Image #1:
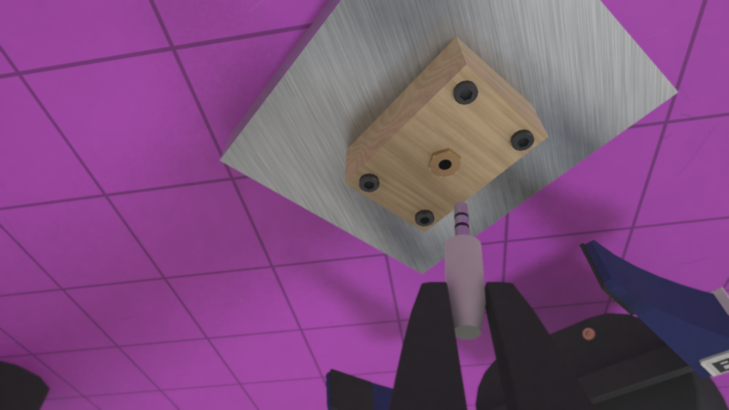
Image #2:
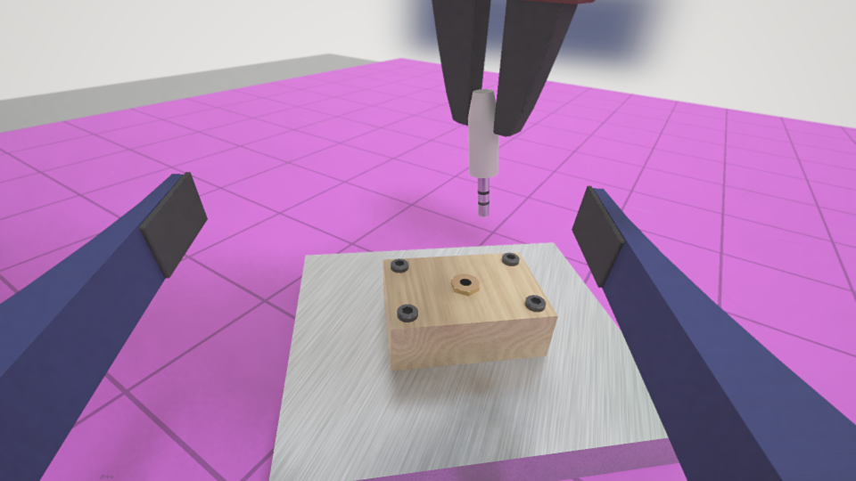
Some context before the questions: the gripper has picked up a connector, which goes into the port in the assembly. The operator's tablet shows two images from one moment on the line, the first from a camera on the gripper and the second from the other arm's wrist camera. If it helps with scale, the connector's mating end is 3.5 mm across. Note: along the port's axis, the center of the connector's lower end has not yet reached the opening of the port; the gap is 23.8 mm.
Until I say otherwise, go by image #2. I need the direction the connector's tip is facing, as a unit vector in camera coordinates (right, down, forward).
[0.07, 0.86, 0.50]
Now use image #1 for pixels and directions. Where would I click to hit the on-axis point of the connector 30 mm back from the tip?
(465, 303)
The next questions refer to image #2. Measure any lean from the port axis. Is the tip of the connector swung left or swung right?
It's swung right.
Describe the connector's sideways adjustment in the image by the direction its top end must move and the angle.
Right, 7°
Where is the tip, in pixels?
(483, 215)
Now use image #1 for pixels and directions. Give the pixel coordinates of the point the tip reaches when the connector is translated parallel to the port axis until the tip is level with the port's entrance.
(448, 151)
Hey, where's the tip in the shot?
(460, 205)
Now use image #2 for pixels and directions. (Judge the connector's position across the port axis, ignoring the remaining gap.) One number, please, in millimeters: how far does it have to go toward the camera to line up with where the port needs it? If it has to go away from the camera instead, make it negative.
+4 mm
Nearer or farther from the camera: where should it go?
nearer
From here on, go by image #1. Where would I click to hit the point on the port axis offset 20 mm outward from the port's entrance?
(454, 209)
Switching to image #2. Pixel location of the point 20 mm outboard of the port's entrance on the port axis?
(471, 231)
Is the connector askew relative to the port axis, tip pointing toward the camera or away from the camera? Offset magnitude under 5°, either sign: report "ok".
ok
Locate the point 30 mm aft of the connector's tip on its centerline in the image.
(483, 117)
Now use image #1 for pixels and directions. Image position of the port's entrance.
(445, 164)
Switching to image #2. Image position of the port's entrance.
(465, 282)
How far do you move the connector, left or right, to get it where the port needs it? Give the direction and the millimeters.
3 mm left
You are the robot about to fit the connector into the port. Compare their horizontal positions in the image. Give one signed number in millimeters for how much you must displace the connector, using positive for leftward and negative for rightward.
+3 mm
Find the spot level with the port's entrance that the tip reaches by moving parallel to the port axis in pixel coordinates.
(475, 276)
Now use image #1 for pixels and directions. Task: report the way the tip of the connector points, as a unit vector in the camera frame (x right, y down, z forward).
[0.11, -0.70, 0.70]
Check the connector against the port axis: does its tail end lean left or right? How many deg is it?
Left, 7°
